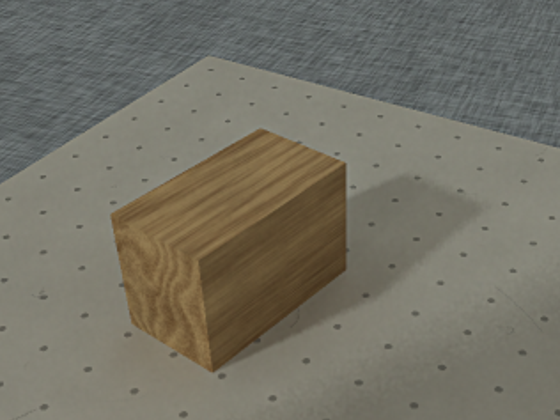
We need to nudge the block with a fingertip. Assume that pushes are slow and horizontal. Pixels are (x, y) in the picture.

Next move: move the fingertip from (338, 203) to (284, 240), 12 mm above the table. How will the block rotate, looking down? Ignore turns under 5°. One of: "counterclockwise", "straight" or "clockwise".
straight
